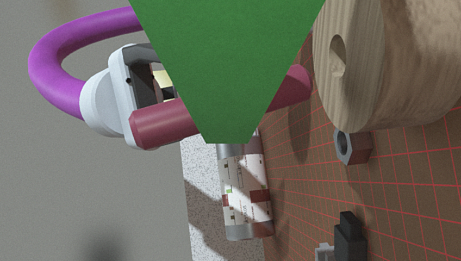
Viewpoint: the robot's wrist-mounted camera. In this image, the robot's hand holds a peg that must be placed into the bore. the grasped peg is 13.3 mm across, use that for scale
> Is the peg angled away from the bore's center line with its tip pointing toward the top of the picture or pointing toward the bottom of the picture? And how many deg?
up, 9 deg

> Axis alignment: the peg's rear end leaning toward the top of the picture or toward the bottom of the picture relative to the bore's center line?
down

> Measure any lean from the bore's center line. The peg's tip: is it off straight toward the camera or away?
Away, by 8°.

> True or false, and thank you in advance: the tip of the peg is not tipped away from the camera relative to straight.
False

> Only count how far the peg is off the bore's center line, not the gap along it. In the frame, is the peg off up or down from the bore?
down

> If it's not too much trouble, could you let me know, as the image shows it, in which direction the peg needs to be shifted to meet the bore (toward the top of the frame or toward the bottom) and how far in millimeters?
Toward the top of the frame, 7 mm

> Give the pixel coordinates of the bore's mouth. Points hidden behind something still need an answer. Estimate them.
(337, 56)

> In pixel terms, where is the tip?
(306, 81)

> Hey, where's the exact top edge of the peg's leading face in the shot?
(303, 68)

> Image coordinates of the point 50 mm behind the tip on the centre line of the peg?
(168, 121)

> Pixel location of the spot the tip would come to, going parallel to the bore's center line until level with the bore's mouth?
(338, 77)

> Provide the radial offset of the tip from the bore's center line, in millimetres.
7 mm
